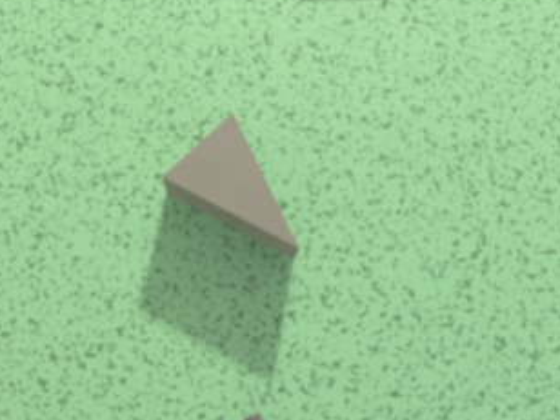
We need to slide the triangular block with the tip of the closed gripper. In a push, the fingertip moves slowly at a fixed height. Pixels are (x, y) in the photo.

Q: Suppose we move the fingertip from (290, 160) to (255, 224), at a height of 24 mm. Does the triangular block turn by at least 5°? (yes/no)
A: yes
